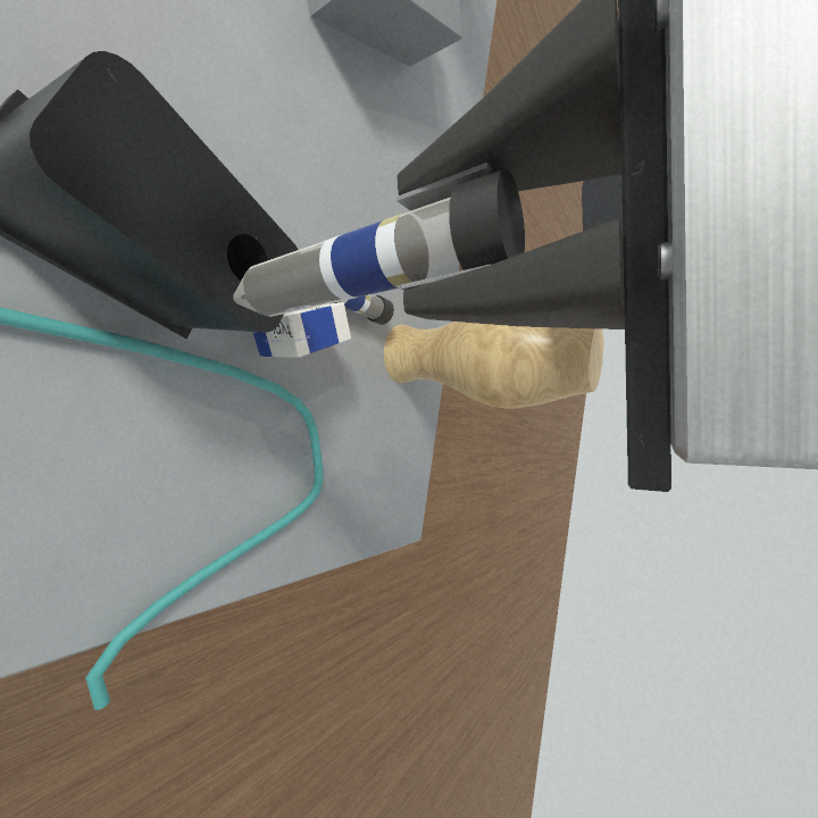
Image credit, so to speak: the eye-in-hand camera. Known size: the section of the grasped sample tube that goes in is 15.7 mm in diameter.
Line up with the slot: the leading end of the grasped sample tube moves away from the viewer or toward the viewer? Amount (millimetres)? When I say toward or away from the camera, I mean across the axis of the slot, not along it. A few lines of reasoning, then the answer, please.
Tip at [238, 298], slot at [248, 260]
Gap along the axis ≈ 8.0 mm
Pushed straight in, it lands at [223, 298]
Its miss has a component of 31.9 px toward the viewer
Scale that way ≈ 2.5 px/mm
Offset = 31.9 / 2.5 = 12.8 mm
Final answer: away, 12.8 mm
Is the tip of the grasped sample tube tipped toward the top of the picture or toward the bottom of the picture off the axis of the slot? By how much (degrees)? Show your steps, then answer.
Tip at [238, 298]
50 mm back along its center line: [353, 266]
If it were straight, that would be at [356, 298]
The difference has a component of 32.3 px toward the top of the picture
At about 3.98 px/mm, that's 32.3 / 3.98 = 8.1 mm
Its back end leans asin(8.1 / 50) = 9° that way, so its tip points toward the bottom of the picture
Final answer: down, 9°
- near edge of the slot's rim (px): [227, 260]
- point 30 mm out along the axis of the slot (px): [309, 255]
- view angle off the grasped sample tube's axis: 37°
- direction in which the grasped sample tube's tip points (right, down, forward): [-0.85, 0.01, 0.53]
